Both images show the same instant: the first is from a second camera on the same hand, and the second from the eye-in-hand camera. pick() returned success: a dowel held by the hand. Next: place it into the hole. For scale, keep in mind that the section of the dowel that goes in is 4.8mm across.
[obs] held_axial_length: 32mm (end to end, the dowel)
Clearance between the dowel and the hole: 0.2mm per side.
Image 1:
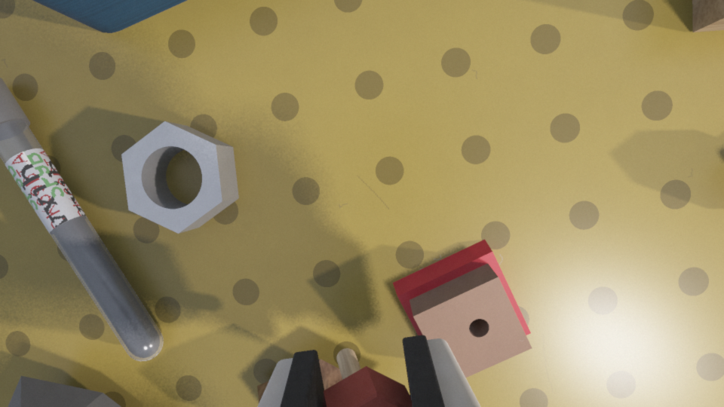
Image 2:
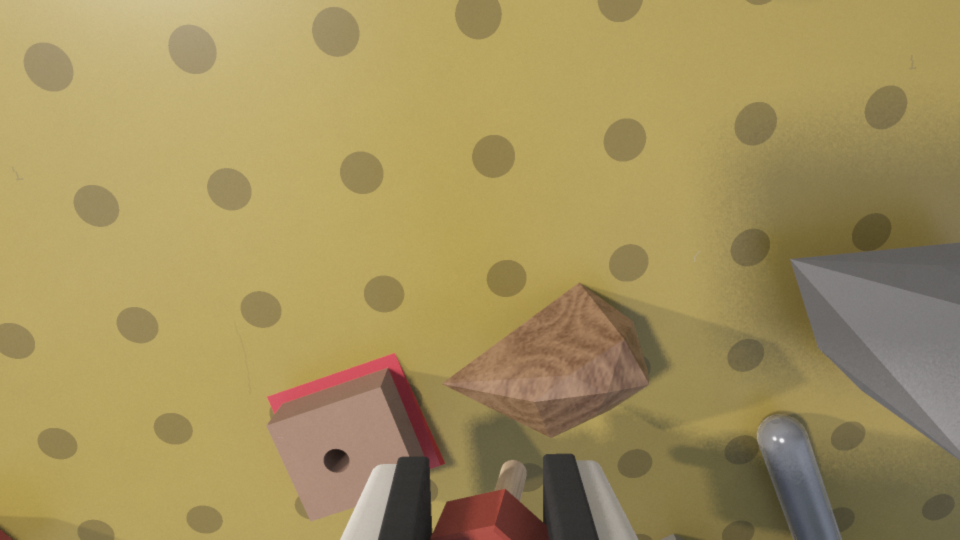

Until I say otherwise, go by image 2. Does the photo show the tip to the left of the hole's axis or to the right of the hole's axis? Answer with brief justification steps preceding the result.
Tip at (514, 470), hole at (336, 460)
Gap along the axis ≈ 5.0 mm
Pushed straight in, it lands at (512, 457)
Its miss has a component of 173.4 px right
Scale that way ≈ 5.09 px/mm
Offset = 173.4 / 5.09 = 34.1 mm
Answer: Right

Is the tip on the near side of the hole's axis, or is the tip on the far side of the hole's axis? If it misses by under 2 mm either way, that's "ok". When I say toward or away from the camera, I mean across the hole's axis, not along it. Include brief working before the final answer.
Image 2: tip at (514, 470), hole at (336, 460)
Image 1: tip at (345, 356), hole at (479, 328)
Let g be the gap along the axis, d the offset away from image 2's camera, and s the offset to the right in image 2
s ≈ 34.1 mm
In image 2 it looks -10.0 mm out along the axis: 0.52 g + 0.83 d - 0.21 s = -10.0
In image 1 it looks -7.4 mm out along the axis: 0.5 g - 0.75 d - 0.43 s = -7.4
Solving: g = 4.8 mm, d = -6.5 mm
Answer: Near side

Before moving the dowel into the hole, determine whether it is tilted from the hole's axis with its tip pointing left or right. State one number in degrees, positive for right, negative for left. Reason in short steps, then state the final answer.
Tip at (514, 470)
20 mm back along its center line: (496, 534)
If it were straight, that would be at (521, 536)
The difference has a component of 24.3 px left
At about 6.28 px/mm, that's 24.3 / 6.28 = 3.9 mm
Its rear end leans asin(3.9 / 20) = 11° that way, so its tip points right
Answer: 11

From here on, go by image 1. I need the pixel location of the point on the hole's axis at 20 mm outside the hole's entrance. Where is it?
(501, 370)

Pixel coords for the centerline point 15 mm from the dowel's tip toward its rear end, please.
(357, 389)

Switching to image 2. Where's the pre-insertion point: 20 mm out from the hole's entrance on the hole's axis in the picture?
(310, 521)

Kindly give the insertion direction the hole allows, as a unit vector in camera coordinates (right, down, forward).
[0.00, -0.21, 0.98]

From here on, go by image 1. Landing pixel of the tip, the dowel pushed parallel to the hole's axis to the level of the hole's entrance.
(346, 346)
